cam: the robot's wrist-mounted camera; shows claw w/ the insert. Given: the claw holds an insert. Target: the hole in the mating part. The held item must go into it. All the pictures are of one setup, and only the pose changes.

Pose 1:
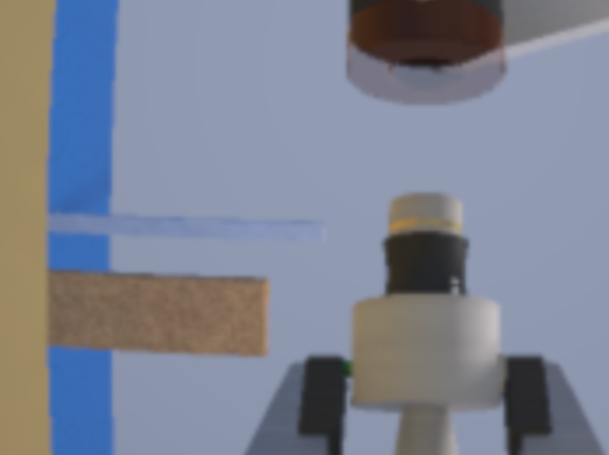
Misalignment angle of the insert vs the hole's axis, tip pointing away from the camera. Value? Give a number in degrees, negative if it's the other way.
0

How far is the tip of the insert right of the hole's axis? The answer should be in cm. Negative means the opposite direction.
0.0

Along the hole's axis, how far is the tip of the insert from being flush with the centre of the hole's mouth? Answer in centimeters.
2.2 cm

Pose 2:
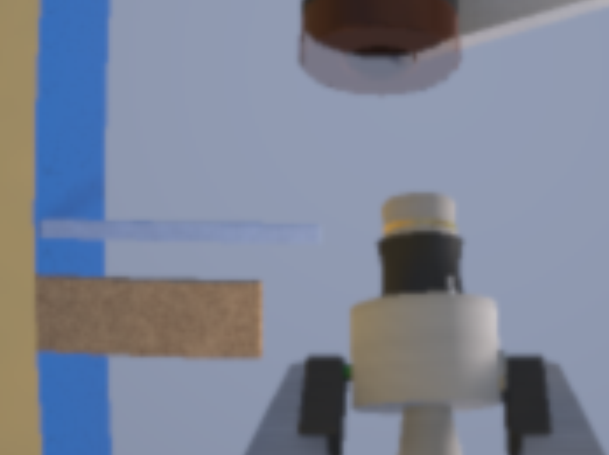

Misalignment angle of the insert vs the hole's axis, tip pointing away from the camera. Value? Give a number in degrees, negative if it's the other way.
0

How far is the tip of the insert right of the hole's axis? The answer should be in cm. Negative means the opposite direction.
0.6

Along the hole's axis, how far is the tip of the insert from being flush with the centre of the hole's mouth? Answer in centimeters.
2.3 cm

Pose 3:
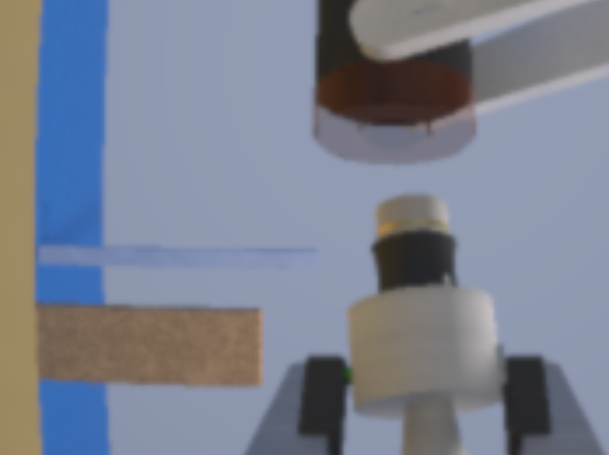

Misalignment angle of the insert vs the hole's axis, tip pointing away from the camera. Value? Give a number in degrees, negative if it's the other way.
4

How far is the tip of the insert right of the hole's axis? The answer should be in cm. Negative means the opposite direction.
0.2

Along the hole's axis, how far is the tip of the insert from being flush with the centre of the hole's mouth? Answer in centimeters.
1.2 cm
